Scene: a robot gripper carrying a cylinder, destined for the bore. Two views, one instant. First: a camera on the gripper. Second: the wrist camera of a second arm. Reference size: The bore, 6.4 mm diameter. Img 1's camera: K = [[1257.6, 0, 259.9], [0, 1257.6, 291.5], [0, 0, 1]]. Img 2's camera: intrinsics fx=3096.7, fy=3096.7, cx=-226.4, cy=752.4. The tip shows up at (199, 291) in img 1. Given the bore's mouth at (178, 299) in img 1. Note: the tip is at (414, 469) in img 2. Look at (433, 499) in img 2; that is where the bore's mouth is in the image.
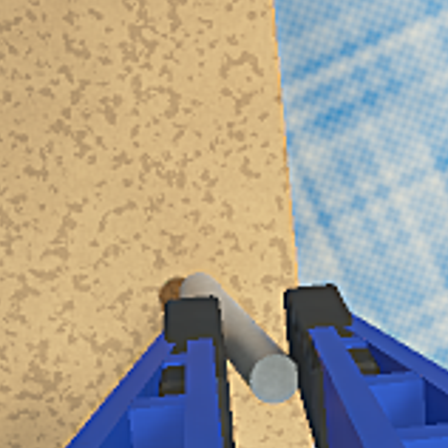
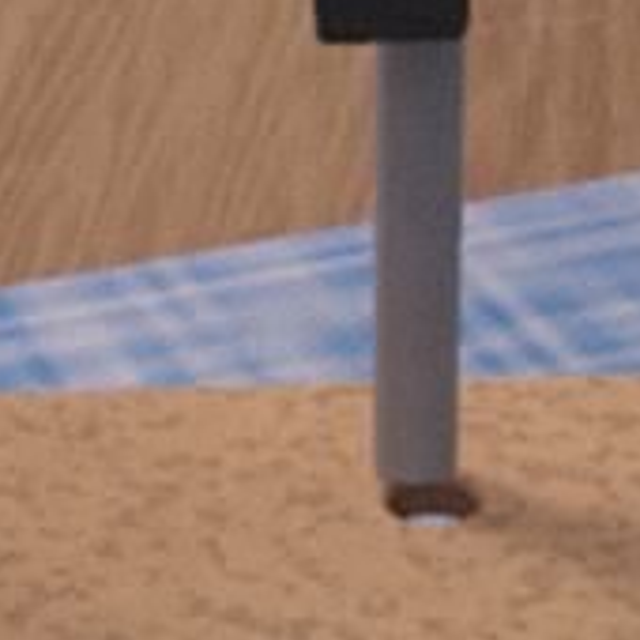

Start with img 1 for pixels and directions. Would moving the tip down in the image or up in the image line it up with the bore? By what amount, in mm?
1.5 mm down
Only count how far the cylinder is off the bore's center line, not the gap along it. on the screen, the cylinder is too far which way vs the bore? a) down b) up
b
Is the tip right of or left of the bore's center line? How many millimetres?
3.2 mm right
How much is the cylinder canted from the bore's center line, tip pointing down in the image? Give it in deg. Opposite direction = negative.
0.8
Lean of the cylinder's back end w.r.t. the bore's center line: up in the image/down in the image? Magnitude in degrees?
0.8° up
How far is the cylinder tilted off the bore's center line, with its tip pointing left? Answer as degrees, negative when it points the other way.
9.6
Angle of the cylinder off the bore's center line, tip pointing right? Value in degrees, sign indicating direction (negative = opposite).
-9.6
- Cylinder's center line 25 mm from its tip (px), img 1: (231, 328)
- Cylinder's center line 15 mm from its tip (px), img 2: (417, 265)
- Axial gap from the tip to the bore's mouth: 0.7 mm
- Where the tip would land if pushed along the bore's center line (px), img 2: (414, 477)
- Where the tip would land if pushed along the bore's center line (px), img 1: (199, 290)
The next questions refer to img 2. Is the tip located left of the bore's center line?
Yes
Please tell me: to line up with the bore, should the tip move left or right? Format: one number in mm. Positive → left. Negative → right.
-1.3
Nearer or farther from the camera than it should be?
farther
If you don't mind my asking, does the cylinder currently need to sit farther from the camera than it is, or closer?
closer
